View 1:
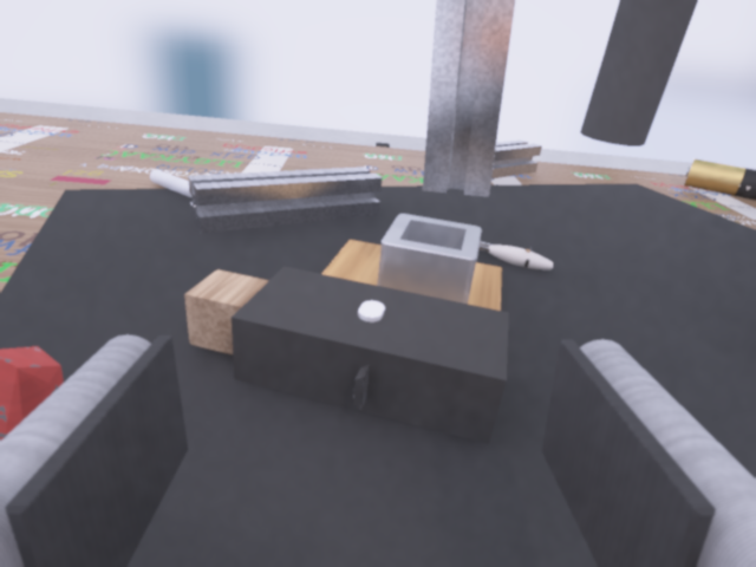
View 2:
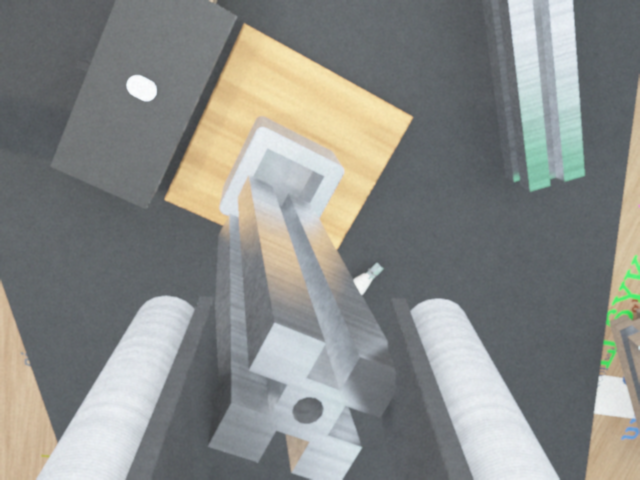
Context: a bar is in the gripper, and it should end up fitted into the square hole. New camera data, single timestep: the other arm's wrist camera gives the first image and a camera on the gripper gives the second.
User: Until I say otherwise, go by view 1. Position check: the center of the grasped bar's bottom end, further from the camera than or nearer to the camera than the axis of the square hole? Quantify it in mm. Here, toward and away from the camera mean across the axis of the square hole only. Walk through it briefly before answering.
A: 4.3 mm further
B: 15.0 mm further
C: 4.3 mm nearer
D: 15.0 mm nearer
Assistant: View 1: tip at [458, 185], square hole at [434, 233]
View 2: tip at [264, 219], square hole at [281, 190]
Let g be the gap along the axis, d the offset away from view 1's camera, and s the offset to the right in view 1
s ≈ 5.2 mm
In view 1 it looks 16.2 mm out along the axis: 0.93 g + 0.36 d - 0.01 s = 16.2
In view 2 it looks -6.4 mm across the axis (right is positive): 0.84 d - 0.54 s = -6.4
Solving: g = 19.1 mm, d = -4.3 mm
Final answer: C
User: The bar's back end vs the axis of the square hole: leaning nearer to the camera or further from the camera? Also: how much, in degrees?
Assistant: further, 1°
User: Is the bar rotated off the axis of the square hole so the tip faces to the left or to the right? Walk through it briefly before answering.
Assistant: Tip at [458, 185]
30 mm back along its center line: [469, 84]
If it were straight, that would be at [475, 84]
The difference has a component of 6.8 px to the left
At about 3.46 px/mm, that's 6.8 / 3.46 = 2.0 mm
Its back end leans asin(2.0 / 30) = 4° that way, so its tip points to the right
Final answer: right
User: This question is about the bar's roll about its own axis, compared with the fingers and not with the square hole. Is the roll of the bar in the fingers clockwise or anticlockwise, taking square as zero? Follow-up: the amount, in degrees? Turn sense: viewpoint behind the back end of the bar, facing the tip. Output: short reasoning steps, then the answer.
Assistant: Across its tip, its midline runs from [427, 182] to [490, 188]
Square in the fingers, that would run from [428, 186] to [487, 184]
So it's rolled about 27° clockwise
Final answer: clockwise, 27°
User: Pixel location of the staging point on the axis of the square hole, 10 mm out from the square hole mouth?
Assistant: [438, 206]
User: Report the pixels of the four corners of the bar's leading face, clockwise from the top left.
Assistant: [431, 175], [491, 181], [488, 196], [422, 190]
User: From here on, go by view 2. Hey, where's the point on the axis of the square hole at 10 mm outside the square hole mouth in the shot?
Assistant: [283, 199]
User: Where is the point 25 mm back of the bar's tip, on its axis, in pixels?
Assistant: [271, 248]
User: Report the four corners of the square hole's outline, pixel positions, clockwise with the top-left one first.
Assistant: [267, 147], [324, 176], [295, 230], [239, 204]
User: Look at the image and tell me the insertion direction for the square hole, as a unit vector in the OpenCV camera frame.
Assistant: [-0.11, -0.37, 0.92]
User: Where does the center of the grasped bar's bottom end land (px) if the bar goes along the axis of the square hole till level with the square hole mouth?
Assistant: [263, 199]
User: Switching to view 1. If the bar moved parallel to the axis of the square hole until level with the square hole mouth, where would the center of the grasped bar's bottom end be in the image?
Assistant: [448, 240]
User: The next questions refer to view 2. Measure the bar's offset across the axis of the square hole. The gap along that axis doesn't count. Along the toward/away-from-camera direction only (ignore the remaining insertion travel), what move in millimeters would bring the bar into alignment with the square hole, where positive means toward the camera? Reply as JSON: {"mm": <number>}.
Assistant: {"mm": 2.4}
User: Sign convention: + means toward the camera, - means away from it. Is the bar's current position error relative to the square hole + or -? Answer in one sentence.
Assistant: The error is -.
